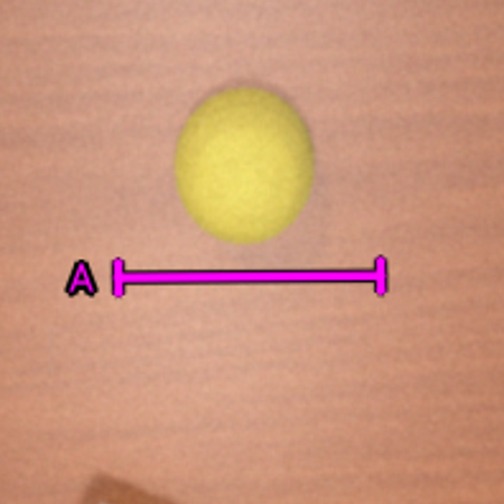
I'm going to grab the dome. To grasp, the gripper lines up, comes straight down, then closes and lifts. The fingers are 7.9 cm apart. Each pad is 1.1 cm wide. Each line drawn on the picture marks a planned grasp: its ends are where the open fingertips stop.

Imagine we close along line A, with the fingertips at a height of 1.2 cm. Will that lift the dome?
No
